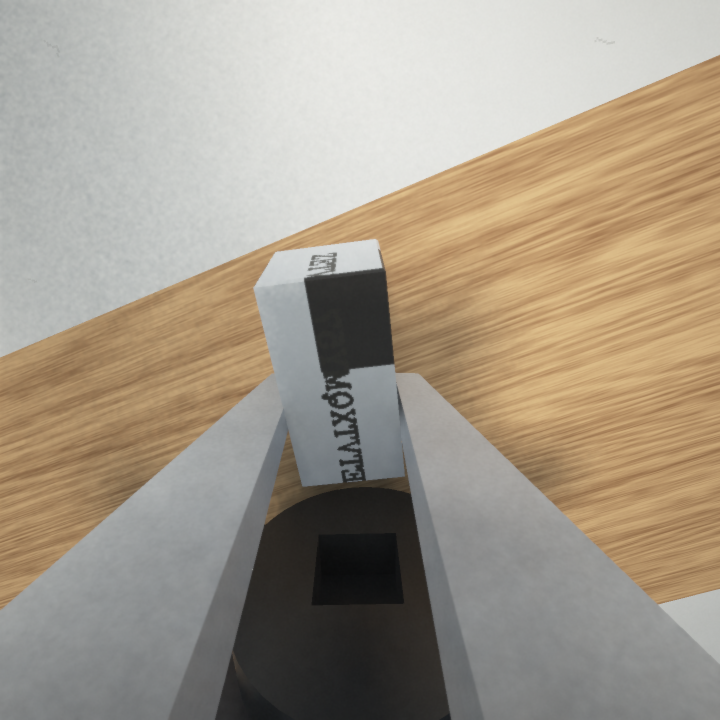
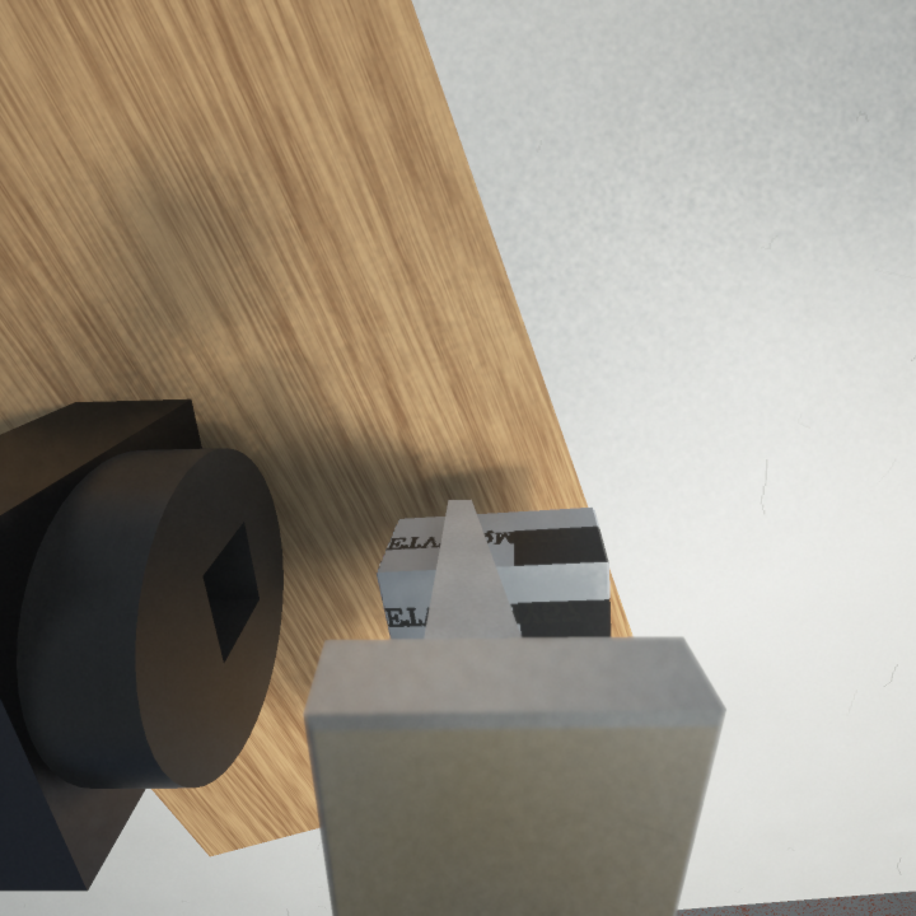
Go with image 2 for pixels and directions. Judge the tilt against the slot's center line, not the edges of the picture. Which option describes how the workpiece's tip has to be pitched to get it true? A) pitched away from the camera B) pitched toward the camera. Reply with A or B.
B
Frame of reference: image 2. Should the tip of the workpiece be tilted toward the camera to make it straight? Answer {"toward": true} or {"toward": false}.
{"toward": true}
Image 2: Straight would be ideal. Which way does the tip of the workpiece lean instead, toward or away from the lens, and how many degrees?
Away from the lens, 8°
